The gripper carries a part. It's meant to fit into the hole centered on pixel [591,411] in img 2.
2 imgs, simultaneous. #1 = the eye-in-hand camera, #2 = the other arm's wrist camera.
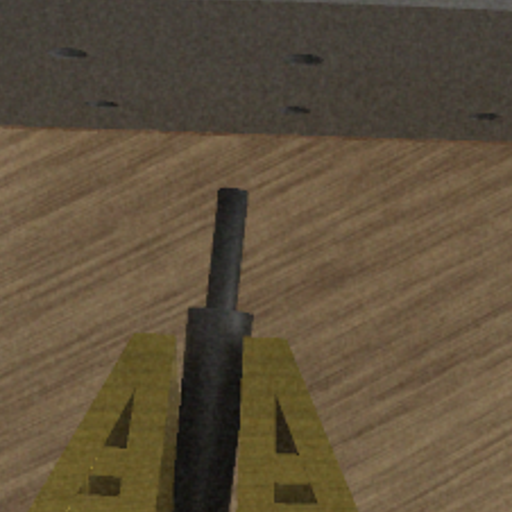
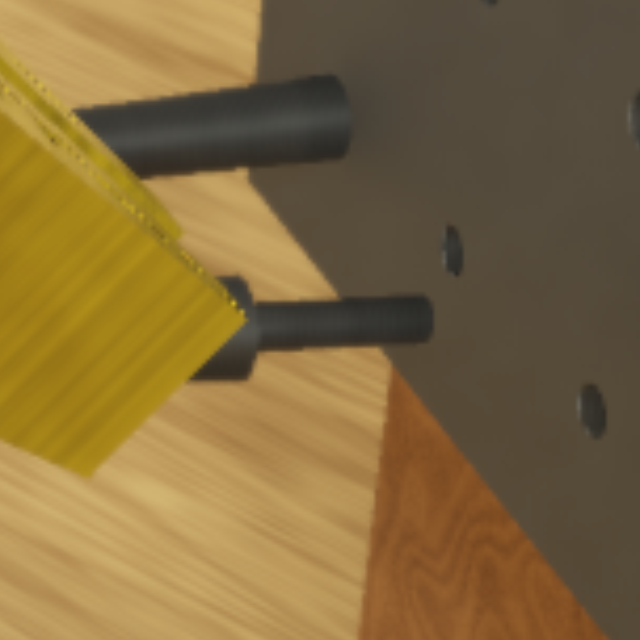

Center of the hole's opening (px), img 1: [294, 110]
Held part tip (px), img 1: [233, 190]
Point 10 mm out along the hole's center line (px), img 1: [291, 192]
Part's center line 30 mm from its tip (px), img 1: [205, 453]
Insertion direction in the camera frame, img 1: [0.03, -0.98, 0.20]
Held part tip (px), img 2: [424, 318]
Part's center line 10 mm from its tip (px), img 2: [293, 325]
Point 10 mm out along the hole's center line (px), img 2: [467, 432]
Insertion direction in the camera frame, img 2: [0.92, -0.17, 0.35]
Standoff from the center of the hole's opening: 10.8 mm
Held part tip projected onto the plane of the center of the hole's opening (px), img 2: [559, 298]
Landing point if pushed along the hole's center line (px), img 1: [236, 98]
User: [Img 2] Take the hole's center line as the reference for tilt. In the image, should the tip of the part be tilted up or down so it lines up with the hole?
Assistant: up
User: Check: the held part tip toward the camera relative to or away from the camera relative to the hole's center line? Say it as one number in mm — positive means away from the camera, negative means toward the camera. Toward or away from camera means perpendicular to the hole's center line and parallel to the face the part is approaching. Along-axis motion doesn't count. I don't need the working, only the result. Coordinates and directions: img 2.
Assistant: 2.3
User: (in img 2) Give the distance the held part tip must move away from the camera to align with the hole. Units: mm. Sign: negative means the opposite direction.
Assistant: -2.3
